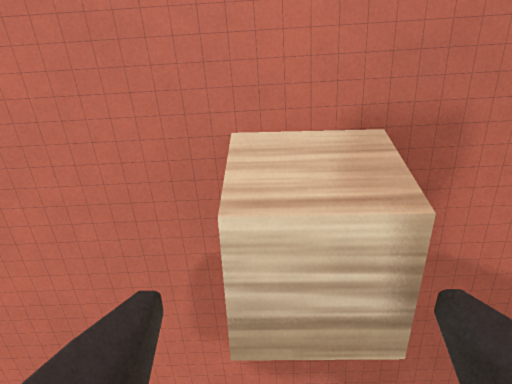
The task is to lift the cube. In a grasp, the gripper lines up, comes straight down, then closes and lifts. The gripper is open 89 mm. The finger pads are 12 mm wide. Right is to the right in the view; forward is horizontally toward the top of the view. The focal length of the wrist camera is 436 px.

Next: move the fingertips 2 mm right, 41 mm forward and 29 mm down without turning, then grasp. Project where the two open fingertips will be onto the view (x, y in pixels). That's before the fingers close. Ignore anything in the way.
[173, 149] and [439, 146]

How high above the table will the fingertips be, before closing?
25 mm

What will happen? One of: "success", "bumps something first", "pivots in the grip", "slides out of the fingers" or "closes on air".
success

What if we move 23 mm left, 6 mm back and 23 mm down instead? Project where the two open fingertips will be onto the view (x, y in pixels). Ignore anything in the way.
[116, 270] and [350, 268]
